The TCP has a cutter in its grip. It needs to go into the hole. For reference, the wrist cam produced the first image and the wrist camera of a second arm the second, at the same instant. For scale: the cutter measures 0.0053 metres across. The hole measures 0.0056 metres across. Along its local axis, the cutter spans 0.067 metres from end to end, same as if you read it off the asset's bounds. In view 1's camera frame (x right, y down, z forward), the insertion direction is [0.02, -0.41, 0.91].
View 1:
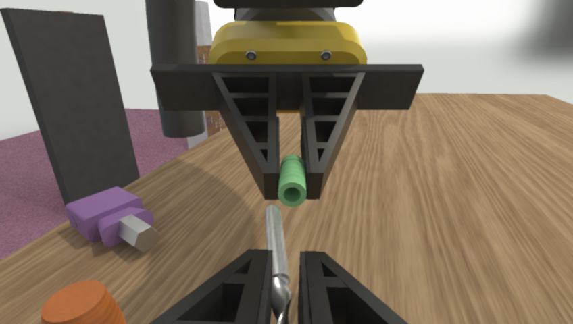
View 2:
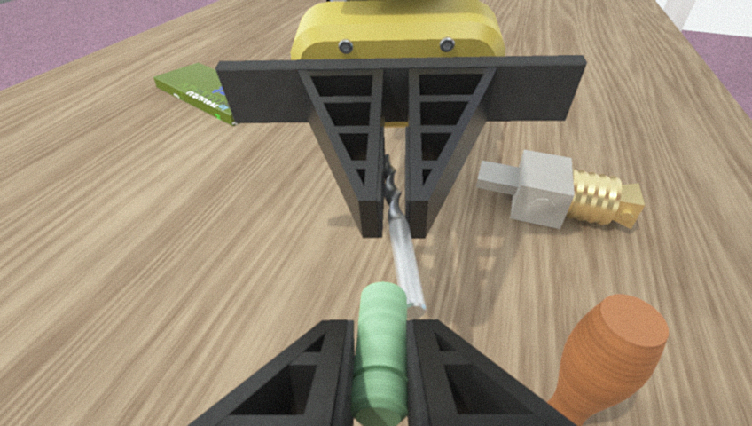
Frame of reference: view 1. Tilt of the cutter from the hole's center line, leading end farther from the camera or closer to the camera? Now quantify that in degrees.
Closer, 2°

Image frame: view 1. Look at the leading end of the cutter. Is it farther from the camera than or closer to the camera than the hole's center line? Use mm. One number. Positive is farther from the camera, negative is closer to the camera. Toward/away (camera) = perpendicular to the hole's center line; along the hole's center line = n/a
6

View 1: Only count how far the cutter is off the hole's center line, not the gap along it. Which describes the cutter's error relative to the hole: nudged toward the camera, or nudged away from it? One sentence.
It's nudged away from the camera.

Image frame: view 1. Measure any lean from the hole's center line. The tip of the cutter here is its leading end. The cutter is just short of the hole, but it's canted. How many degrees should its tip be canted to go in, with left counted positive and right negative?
-7°

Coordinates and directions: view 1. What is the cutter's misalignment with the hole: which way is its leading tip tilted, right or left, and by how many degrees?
Left, 7 degrees

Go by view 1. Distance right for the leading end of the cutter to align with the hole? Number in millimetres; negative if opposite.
6

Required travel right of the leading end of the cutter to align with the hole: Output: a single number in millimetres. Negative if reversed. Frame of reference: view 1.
6
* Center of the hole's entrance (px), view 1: (292, 194)
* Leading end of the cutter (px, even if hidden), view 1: (272, 210)
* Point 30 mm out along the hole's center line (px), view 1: (291, 258)
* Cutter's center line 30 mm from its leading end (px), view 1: (279, 282)
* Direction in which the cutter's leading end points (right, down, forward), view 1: [-0.10, -0.45, 0.89]
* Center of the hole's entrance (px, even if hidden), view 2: (383, 297)
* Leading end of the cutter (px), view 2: (414, 312)
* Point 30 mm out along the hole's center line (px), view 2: (388, 207)
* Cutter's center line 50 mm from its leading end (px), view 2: (391, 186)
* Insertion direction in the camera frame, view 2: [-0.05, 0.62, -0.79]
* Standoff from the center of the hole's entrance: 1 mm
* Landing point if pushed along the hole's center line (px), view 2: (414, 316)
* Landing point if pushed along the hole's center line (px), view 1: (272, 209)

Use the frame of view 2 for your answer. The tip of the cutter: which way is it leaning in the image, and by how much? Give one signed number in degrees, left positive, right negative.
-7°

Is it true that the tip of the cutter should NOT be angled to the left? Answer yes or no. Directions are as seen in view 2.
no
